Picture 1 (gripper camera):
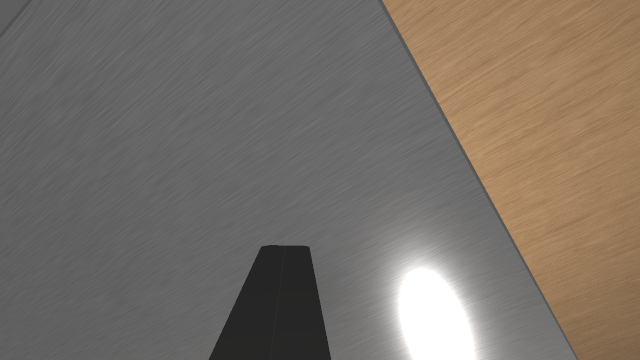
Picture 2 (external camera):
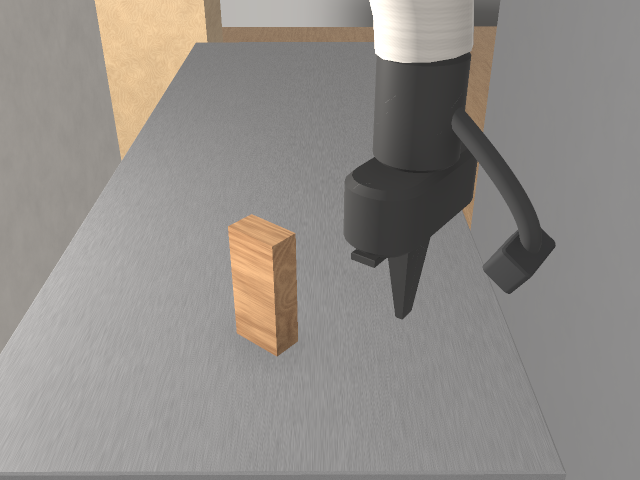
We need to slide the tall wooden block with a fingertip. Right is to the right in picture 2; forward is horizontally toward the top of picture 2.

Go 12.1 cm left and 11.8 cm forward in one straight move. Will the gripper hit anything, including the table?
Yes.
